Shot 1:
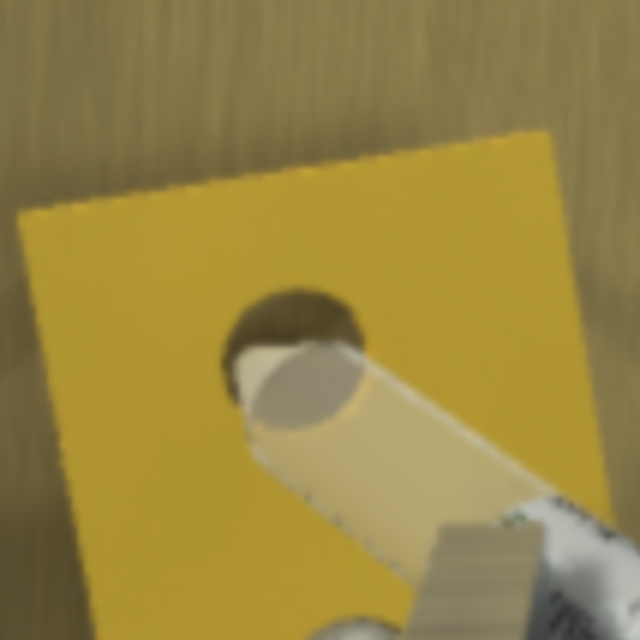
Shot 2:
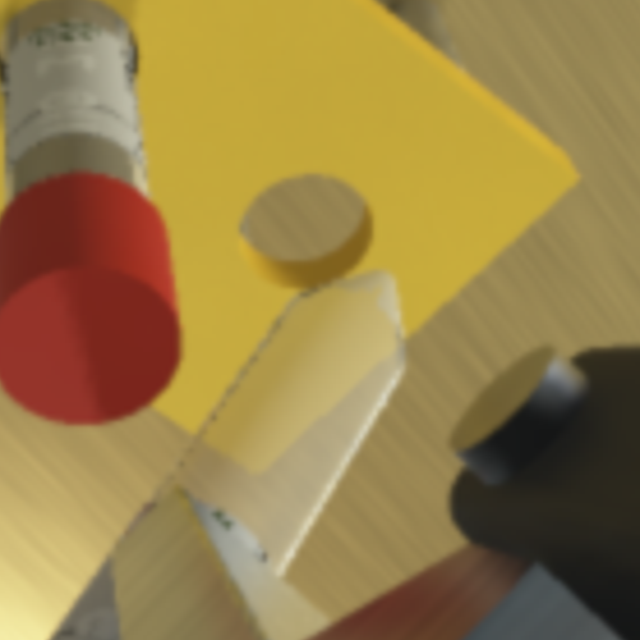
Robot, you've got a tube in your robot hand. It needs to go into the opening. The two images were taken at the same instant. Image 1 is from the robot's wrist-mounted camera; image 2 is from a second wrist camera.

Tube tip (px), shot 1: (251, 364)
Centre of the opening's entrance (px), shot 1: (299, 362)
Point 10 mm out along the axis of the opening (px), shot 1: (317, 376)
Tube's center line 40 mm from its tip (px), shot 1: (584, 613)
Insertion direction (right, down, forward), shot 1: [-0.37, -0.07, 0.93]
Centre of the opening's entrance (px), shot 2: (306, 232)
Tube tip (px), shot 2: (380, 282)
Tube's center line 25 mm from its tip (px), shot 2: (255, 474)
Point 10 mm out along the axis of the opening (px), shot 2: (322, 300)
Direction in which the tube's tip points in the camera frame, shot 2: [0.44, -0.54, 0.72]
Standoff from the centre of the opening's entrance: 11.1 mm
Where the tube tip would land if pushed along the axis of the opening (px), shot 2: (358, 208)
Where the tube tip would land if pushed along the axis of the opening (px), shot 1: (235, 350)
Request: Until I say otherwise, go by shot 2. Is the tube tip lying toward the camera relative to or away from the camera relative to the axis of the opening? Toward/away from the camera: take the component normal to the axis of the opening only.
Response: Toward
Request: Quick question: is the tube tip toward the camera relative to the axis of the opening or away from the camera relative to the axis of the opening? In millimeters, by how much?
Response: Toward, 0.9 mm
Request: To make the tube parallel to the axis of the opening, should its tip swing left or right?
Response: Left
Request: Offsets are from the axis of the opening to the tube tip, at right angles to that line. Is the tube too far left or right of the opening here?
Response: right
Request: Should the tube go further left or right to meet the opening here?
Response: left
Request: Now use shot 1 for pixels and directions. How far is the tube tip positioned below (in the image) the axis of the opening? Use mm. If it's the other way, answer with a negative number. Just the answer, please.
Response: -1.0
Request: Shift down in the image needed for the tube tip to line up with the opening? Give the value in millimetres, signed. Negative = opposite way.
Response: 1.0
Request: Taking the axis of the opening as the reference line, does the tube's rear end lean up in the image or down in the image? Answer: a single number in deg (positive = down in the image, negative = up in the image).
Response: 17
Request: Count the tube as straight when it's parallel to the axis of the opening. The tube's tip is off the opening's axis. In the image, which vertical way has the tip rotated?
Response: Up
